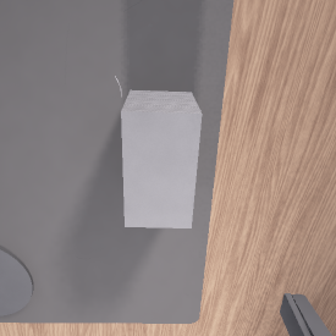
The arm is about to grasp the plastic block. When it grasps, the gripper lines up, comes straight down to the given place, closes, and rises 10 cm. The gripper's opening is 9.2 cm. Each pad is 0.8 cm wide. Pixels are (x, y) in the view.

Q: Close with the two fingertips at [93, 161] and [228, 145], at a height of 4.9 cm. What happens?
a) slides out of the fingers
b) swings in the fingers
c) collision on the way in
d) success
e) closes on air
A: d
